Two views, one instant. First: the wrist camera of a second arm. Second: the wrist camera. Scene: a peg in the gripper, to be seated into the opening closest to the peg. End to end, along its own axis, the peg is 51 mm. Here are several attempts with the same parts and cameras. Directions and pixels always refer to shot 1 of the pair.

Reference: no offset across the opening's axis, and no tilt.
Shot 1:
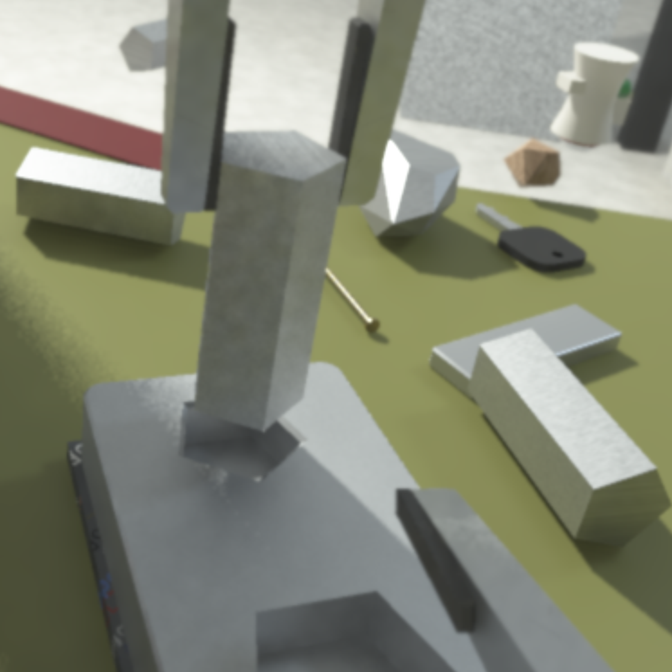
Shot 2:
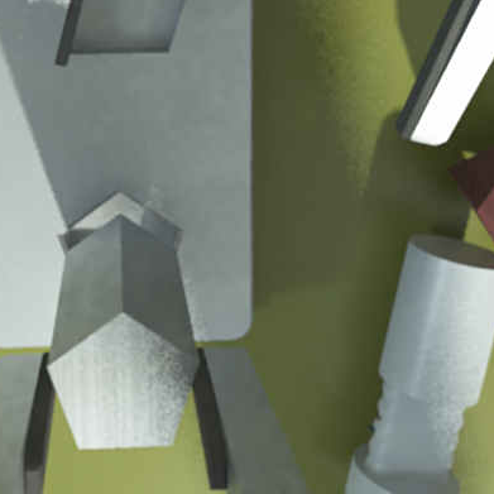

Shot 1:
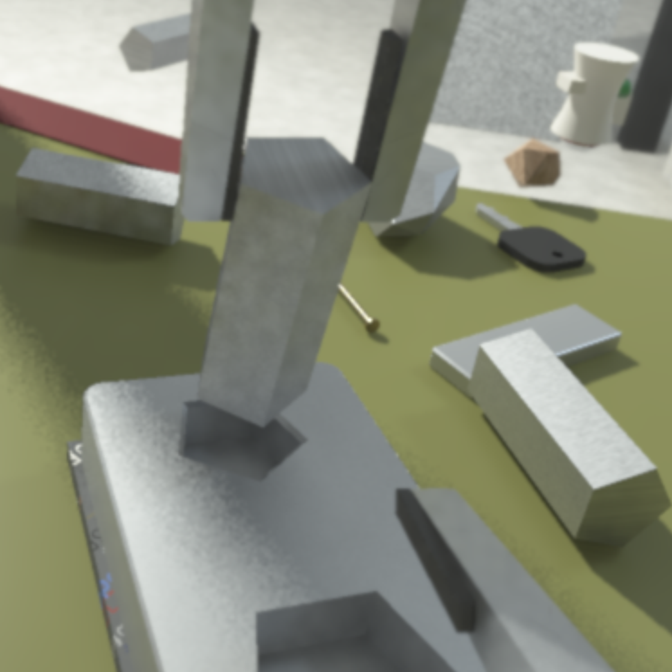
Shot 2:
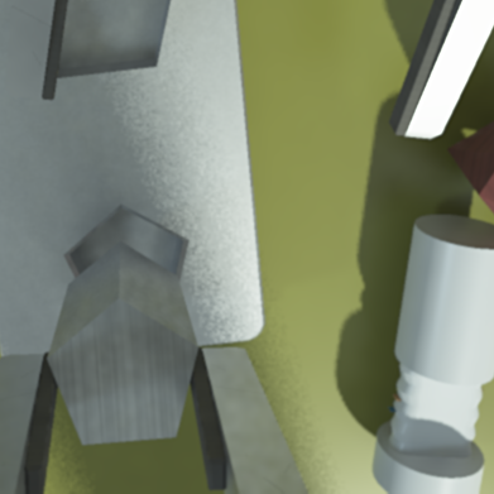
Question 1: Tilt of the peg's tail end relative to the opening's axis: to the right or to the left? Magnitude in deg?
4° right
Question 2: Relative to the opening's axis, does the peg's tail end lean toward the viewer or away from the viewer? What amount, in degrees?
11° toward
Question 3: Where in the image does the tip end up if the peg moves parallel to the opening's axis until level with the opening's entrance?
(241, 426)
